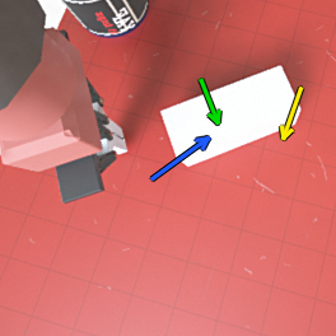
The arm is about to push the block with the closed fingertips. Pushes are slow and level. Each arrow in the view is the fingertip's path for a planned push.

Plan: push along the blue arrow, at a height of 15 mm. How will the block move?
It slides along with almost no turn.
